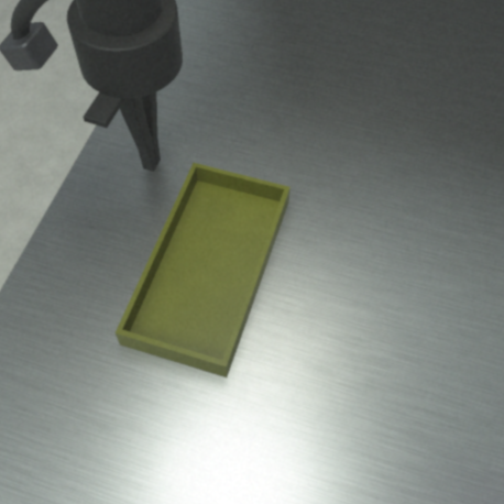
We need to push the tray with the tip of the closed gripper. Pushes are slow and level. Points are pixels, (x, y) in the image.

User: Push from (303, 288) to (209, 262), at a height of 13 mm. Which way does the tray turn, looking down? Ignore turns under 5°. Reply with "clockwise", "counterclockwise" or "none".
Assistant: none
